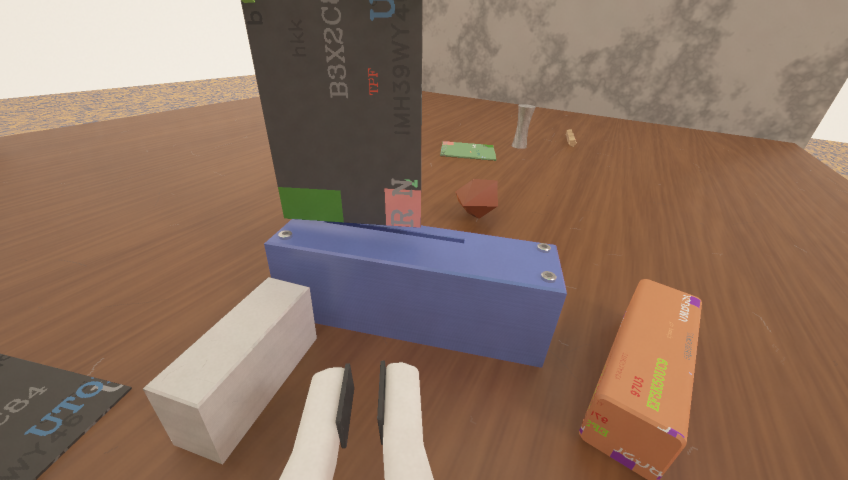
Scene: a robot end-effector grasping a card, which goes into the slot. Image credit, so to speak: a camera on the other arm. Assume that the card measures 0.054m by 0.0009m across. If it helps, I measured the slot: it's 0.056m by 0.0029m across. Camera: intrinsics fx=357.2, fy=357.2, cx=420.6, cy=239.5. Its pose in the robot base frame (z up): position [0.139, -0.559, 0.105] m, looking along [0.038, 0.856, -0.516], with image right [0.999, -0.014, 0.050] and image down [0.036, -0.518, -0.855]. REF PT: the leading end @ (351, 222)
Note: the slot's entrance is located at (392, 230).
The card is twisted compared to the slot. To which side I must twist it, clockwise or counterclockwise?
Clockwise
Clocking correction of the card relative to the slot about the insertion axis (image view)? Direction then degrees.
CW 4 deg
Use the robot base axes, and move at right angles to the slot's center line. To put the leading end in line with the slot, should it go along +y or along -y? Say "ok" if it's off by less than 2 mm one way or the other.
ok
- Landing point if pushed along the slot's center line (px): (351, 229)
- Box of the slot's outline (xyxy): [324, 218, 464, 242]
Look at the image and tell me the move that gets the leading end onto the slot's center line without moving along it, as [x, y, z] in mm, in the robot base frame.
[16.0, 0.4, 0.0]
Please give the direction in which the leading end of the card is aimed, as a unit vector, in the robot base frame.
[0.04, -0.03, -1.00]
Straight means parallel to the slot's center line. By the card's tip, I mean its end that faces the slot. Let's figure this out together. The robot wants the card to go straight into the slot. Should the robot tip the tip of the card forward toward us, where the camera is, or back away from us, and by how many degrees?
Back away from us, 2 degrees.
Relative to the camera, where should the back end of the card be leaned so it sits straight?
Toward the camera
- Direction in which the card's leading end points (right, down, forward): [-0.01, 0.87, 0.49]
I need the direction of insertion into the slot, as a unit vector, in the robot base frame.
[0.00, 0.00, -1.00]
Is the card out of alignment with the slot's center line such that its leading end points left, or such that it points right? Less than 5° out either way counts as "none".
none
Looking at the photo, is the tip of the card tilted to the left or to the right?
To the right.
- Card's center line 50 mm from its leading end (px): (337, 81)
